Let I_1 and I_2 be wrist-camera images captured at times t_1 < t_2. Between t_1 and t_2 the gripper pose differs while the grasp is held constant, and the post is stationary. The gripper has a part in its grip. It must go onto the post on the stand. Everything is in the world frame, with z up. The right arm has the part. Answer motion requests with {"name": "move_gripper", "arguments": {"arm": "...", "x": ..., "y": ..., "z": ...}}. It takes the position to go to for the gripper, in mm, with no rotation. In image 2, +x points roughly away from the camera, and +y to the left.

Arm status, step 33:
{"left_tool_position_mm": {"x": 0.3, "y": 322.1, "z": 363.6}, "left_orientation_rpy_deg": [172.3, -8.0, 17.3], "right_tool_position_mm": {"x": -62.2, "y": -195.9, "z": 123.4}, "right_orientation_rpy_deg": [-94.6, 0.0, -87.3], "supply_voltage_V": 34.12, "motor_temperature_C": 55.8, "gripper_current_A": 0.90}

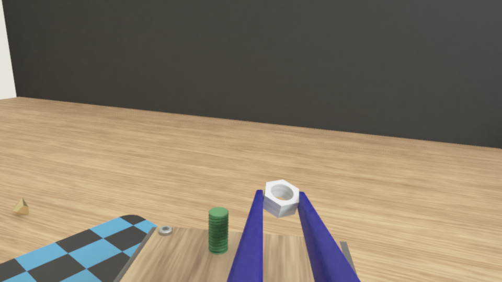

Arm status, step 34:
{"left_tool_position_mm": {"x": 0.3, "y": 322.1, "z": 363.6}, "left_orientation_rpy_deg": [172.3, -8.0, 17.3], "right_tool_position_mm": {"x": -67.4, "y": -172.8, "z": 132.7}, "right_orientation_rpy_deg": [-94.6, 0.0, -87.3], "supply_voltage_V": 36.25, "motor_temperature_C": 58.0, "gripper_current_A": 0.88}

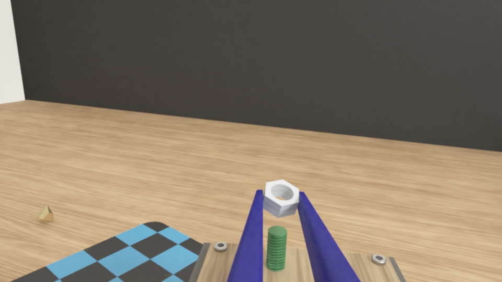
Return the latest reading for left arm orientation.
[172.3, -8.0, 17.3]
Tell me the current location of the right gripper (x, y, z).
{"x": -67.4, "y": -172.8, "z": 132.7}
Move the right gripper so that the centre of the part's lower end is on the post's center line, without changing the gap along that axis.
{"name": "move_gripper", "arguments": {"arm": "right", "x": -66.6, "y": -173.1, "z": 132.7}}
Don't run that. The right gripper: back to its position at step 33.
{"name": "move_gripper", "arguments": {"arm": "right", "x": -62.2, "y": -195.9, "z": 123.4}}
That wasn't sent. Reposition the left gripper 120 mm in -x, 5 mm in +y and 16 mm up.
{"name": "move_gripper", "arguments": {"arm": "left", "x": -119.7, "y": 327.1, "z": 379.6}}
